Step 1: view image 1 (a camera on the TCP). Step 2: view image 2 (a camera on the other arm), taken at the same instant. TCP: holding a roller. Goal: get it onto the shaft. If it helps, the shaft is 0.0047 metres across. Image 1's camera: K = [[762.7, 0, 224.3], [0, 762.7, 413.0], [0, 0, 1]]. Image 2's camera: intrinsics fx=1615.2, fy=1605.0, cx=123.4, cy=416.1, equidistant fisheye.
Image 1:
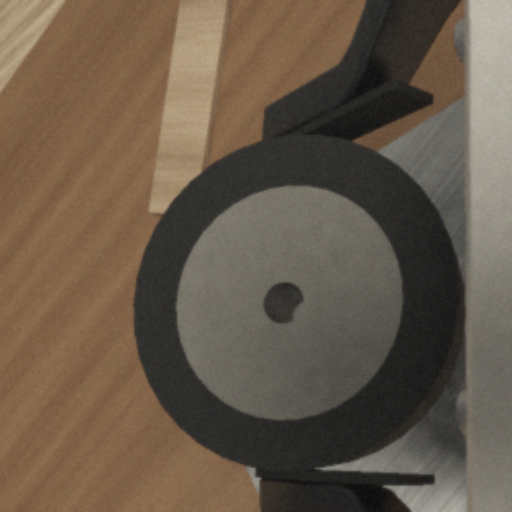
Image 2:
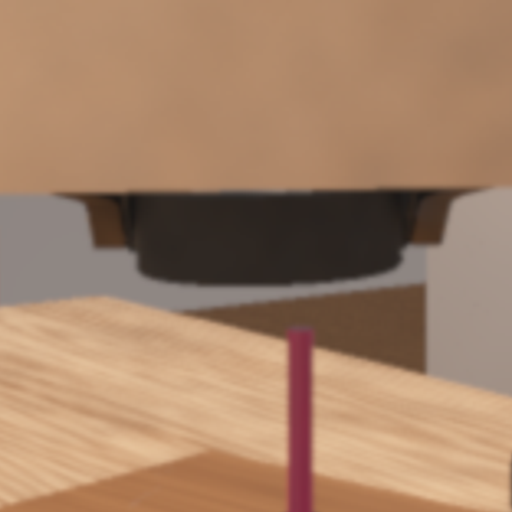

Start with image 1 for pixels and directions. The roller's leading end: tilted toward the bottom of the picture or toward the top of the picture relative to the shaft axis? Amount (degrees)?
up, 1°
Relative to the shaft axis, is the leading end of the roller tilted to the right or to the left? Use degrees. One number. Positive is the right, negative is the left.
0
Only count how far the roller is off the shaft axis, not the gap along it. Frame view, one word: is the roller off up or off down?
down
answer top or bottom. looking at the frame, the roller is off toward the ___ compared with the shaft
bottom
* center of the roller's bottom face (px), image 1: (310, 317)
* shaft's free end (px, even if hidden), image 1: (324, 297)
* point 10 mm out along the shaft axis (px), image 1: (309, 285)
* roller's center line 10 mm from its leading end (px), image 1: (293, 308)
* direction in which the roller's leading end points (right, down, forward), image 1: [0.36, 0.02, 0.93]
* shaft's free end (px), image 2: (300, 328)
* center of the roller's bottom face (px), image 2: (269, 267)
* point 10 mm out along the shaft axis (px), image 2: (300, 273)
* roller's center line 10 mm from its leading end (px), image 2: (267, 211)
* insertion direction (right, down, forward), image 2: [0.03, 0.97, 0.23]
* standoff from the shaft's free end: 11.1 mm
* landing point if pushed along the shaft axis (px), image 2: (270, 329)
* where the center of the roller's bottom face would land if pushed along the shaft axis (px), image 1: (326, 328)
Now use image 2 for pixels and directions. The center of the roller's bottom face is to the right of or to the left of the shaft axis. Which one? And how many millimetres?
left, 5.4 mm
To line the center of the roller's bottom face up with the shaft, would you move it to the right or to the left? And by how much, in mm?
right, 5.4 mm
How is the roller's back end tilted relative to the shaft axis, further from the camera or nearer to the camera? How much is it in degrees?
0°
